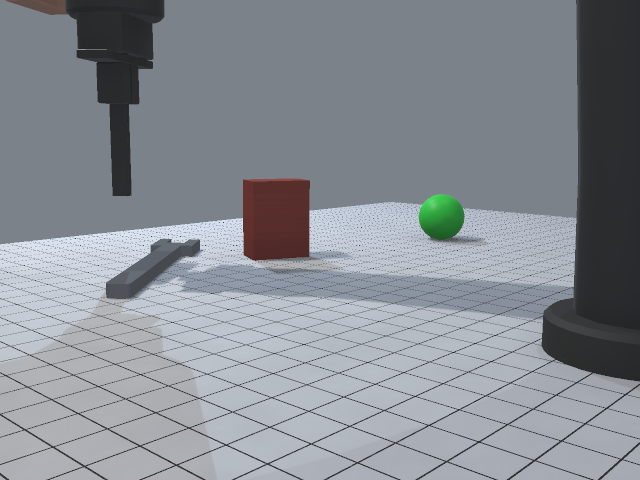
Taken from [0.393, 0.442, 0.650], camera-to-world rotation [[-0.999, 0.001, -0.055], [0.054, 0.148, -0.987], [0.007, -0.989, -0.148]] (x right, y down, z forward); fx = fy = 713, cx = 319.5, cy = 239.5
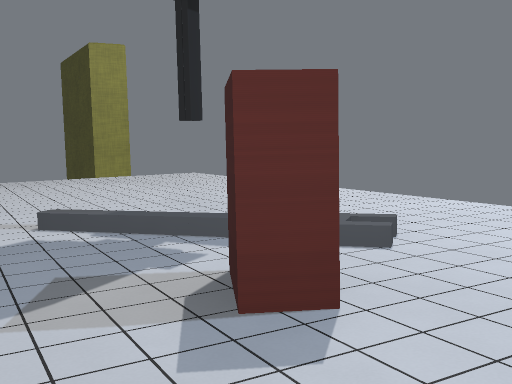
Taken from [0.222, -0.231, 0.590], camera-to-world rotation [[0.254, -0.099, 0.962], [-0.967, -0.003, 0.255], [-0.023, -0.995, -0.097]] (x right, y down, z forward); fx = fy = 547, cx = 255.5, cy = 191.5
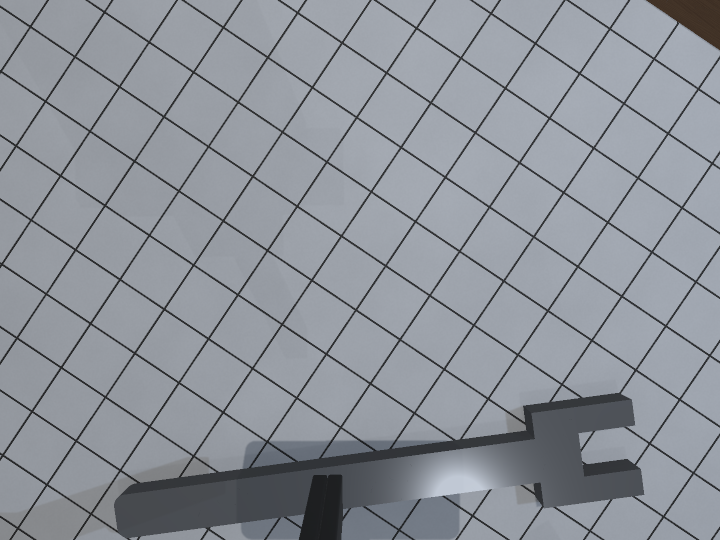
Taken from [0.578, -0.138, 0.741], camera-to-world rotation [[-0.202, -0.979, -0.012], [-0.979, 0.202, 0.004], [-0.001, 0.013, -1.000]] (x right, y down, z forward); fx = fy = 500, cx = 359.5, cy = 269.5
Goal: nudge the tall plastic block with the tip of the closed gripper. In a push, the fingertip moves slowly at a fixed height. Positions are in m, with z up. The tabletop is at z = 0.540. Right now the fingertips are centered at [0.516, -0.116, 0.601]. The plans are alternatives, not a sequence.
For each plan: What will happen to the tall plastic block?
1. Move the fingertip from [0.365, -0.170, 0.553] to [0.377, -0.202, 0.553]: It slides, and turns counterclockwise by about 35° (seen from above).
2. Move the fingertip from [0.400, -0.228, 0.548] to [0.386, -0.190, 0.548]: It slides, and turns clockwise by about 40° (seen from above).
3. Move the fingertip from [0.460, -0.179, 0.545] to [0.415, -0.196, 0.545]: It slides, and turns clockwise by about 20° (seen from above).
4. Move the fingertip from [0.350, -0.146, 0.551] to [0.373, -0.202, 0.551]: It slides, and turns counterclockwise by about 35° (seen from above).
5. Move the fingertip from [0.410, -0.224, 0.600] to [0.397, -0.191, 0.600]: It starts to tip over.
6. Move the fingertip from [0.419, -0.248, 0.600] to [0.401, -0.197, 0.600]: It starts to tip over.
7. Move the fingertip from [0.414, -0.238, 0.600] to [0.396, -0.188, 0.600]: It starts to tip over.
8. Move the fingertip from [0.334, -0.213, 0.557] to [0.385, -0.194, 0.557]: It slides along with almost no turn.
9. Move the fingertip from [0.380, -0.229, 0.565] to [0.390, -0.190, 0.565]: It slides, and turns clockwise by about 35° (seen from above).
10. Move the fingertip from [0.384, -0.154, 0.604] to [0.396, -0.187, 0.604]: It starts to tip over.
